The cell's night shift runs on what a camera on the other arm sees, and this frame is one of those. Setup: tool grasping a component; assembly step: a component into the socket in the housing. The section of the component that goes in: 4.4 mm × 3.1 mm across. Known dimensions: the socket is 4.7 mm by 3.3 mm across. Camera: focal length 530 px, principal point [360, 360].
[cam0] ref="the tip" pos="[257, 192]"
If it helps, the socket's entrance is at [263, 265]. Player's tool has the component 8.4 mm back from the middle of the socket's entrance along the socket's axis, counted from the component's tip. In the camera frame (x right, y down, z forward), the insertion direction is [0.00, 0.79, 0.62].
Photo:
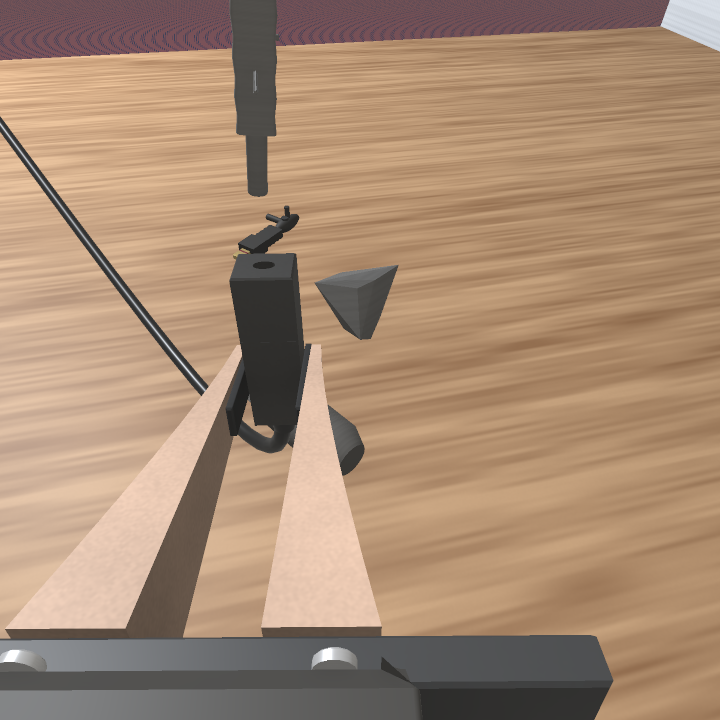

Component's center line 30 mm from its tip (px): [254, 51]
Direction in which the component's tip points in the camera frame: [-0.13, 0.61, 0.78]
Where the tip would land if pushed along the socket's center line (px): [262, 227]
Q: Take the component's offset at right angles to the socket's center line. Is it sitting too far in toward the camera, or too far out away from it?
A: Too far out away from it
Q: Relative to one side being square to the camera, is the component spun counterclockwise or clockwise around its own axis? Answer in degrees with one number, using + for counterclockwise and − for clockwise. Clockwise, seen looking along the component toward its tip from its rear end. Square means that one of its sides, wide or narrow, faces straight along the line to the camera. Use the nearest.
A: 0
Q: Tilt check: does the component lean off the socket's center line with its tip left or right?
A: Left
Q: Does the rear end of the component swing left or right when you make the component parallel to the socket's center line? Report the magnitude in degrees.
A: Left, 5°
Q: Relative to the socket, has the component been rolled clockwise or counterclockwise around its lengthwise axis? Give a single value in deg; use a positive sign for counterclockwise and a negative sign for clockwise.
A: 7
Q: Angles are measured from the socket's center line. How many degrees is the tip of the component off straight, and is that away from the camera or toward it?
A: 15°, away from the camera
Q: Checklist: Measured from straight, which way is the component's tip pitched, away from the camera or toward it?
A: The tip is pitched 15° away from the camera.
